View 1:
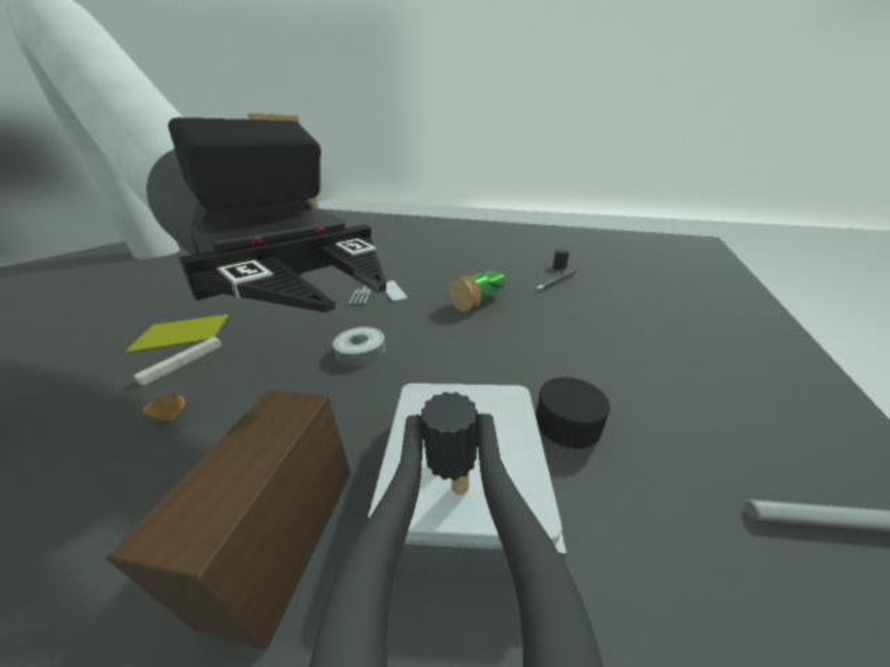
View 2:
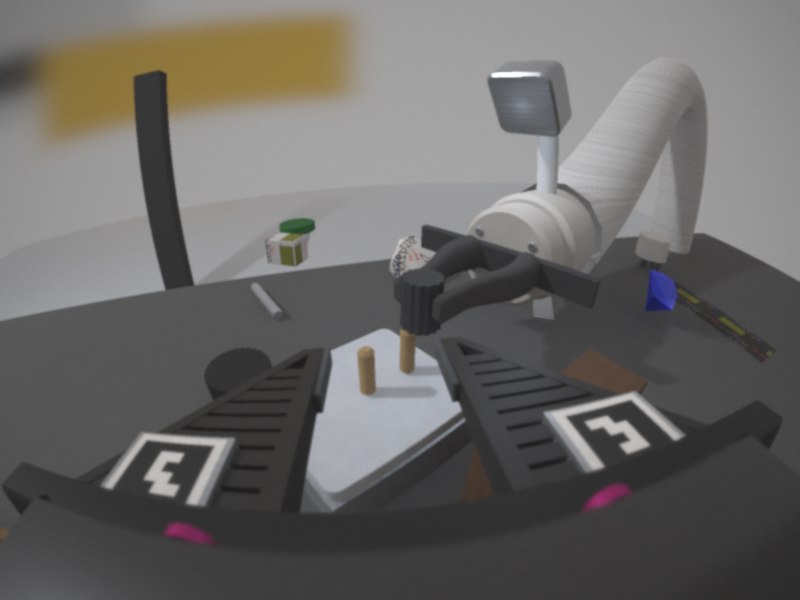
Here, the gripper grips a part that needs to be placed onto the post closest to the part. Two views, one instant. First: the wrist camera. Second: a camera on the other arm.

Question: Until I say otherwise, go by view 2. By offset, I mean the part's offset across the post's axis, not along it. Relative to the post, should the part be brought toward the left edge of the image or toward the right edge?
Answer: It should be brought toward the left edge.

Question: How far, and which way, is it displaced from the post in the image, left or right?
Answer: 6 mm right

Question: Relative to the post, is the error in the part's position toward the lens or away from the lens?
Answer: Away from the lens
